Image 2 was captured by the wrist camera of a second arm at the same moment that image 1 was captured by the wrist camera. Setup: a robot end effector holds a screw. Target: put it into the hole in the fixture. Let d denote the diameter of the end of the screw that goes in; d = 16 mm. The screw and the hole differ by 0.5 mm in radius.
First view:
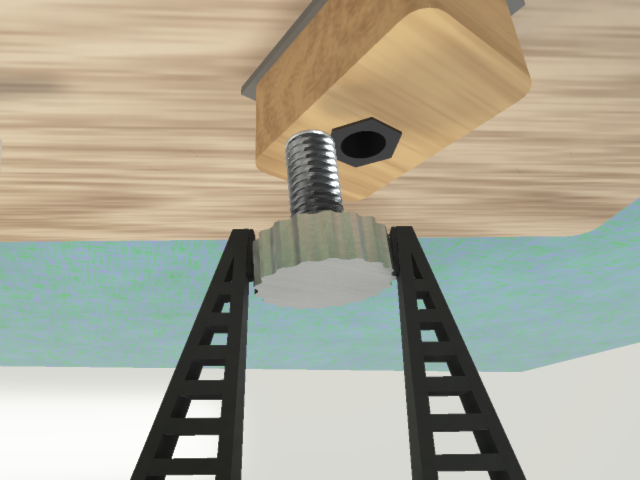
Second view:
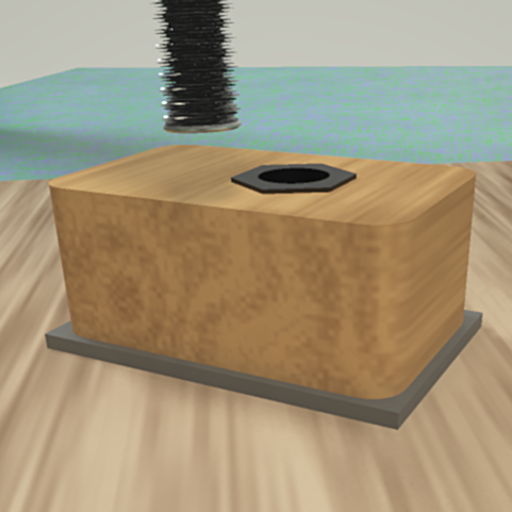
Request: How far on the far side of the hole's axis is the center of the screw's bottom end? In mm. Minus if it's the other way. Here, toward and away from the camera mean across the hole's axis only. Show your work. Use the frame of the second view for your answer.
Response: The second view: tip at [202, 128], hole at [293, 175]
The first view: tip at [309, 144], hole at [363, 145]
Let g be the gap along the axis, d the offset away from the second view's camera, and s the offset to the right in the second view
s ≈ -19.1 mm
In the second view it looks 9.3 mm out along the axis: 0.98 g + 0.21 d + 0.01 s = 9.3
In the first view it looks -16.6 mm across the axis (right is positive): 0.97 d - 0.26 s = -16.6
Solving: g = 14.4 mm, d = -22.2 mm
Answer: -22.2
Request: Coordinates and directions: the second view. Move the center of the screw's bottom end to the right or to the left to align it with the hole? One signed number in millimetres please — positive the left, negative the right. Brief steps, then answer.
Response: Tip at [202, 128], hole at [293, 175]
Gap along the axis ≈ 14.6 mm
Pushed straight in, it lands at [207, 202]
Its miss has a component of 87.0 px to the left
Scale that way ≈ 4.55 px/mm
Offset = 87.0 / 4.55 = 19.1 mm
Answer: -19.1
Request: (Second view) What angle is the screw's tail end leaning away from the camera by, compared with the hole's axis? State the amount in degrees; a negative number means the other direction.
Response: 3
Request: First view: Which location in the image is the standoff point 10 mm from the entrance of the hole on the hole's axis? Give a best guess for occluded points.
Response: [365, 167]
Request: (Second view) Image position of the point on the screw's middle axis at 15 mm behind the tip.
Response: [195, 45]
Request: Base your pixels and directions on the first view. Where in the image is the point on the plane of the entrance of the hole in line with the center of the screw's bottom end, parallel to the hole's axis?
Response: [307, 107]
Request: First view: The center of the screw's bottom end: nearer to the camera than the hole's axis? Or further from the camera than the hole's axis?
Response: nearer
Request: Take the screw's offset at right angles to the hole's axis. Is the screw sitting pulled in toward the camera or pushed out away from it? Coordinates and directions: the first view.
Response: Pulled in toward the camera, 23.1 mm.
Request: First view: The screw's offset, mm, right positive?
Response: -18.2 mm
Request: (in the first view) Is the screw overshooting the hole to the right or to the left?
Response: left
